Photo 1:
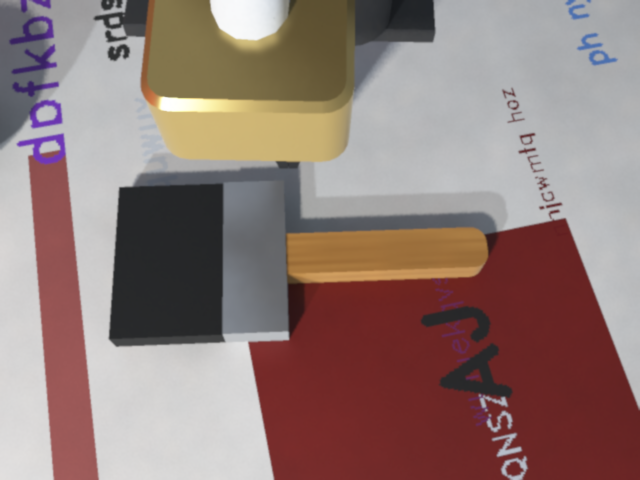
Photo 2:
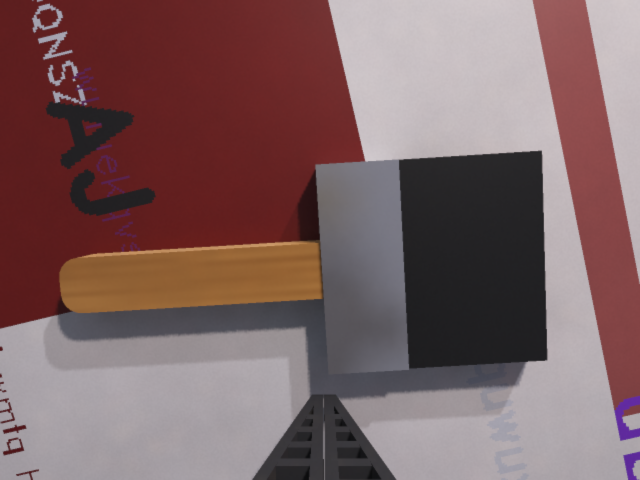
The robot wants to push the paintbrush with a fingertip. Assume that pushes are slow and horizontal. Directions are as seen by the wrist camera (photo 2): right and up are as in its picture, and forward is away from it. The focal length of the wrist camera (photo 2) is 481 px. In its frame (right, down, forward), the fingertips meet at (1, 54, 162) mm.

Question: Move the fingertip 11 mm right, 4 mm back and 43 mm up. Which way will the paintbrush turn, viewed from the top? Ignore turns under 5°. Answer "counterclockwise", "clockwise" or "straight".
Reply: straight
